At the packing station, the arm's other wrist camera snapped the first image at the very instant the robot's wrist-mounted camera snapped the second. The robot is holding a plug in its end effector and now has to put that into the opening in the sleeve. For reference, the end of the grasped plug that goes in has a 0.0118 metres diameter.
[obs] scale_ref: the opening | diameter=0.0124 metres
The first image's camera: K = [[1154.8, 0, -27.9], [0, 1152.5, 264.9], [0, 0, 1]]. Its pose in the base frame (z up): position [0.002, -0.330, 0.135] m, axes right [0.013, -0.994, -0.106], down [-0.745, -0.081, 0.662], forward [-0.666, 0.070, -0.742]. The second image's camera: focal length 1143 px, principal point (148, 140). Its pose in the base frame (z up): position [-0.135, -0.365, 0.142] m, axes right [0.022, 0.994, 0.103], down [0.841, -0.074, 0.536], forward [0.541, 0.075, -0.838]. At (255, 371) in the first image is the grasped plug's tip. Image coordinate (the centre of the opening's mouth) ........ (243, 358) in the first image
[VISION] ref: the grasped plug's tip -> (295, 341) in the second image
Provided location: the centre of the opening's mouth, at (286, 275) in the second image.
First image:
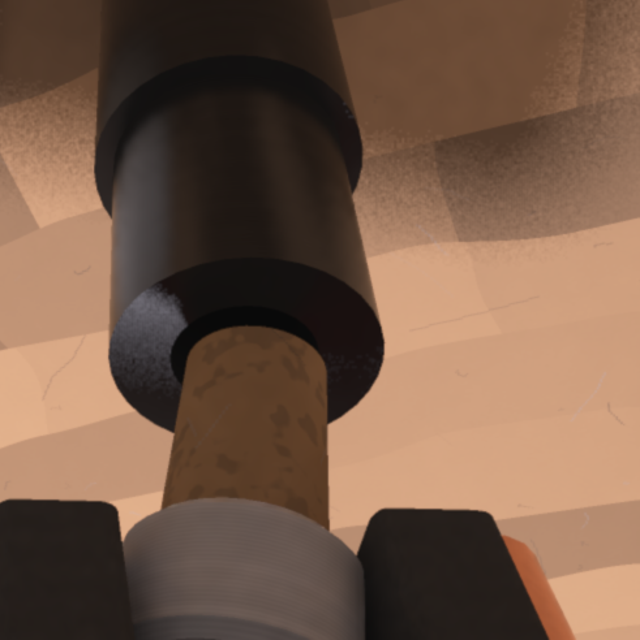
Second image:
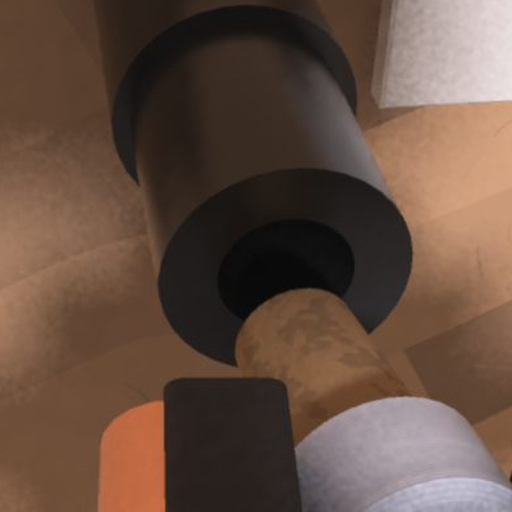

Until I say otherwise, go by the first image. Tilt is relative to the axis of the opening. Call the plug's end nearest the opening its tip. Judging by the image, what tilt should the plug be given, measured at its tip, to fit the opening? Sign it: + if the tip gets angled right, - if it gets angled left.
-8°
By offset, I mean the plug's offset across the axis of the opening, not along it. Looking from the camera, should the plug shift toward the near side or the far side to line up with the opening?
Far side
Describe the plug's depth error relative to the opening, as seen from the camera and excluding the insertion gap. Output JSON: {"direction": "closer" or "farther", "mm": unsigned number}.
{"direction": "closer", "mm": 3}
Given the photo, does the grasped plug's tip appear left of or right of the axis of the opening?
Right
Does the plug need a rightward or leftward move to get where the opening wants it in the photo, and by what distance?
Leftward, 1 mm
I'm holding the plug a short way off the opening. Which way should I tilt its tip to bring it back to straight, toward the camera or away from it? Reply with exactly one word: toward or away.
away
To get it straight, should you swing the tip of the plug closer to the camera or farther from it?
farther
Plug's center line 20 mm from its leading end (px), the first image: (237, 596)
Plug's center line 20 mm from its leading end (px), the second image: (387, 508)
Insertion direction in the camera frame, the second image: [-0.10, -0.54, 0.84]
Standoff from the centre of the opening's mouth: 5 mm
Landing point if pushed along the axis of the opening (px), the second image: (284, 305)
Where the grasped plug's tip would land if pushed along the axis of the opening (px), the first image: (251, 329)
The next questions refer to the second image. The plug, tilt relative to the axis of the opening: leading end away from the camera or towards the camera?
Away
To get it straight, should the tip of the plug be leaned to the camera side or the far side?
Lean it 3° to the camera side.
